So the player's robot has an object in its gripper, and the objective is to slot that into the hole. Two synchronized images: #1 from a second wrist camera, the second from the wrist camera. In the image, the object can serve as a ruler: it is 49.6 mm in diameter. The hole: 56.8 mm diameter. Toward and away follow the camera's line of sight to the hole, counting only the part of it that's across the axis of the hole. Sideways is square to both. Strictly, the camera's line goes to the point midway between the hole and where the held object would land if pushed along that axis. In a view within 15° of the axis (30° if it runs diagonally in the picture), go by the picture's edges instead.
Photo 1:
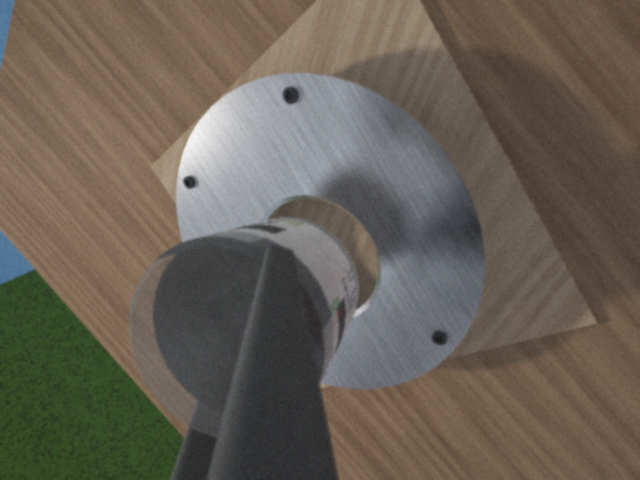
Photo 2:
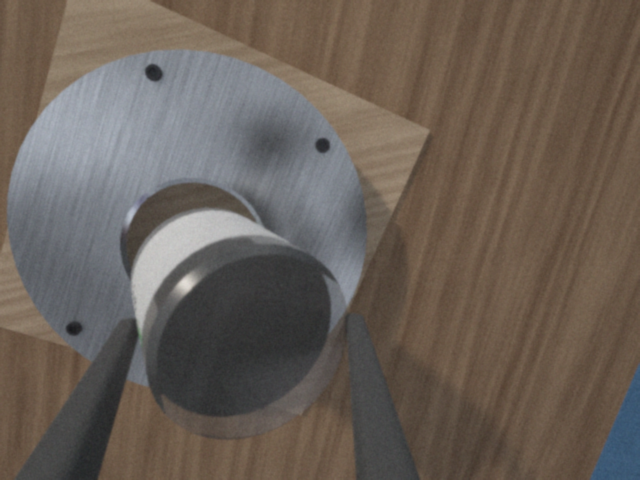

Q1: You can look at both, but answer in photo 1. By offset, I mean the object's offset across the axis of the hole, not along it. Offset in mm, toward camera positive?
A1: 9.6 mm
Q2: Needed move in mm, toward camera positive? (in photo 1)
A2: -9.6 mm
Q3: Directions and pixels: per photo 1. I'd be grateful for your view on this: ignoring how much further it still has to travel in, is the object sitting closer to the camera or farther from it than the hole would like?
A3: closer
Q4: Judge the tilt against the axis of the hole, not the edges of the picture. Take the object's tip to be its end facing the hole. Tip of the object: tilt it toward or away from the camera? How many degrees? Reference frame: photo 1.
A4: Toward, 21°
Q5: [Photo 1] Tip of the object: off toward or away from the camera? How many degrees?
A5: Away, 21°
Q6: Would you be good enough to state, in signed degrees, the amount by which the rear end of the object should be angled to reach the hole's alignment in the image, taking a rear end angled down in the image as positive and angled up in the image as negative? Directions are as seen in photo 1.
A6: +2°
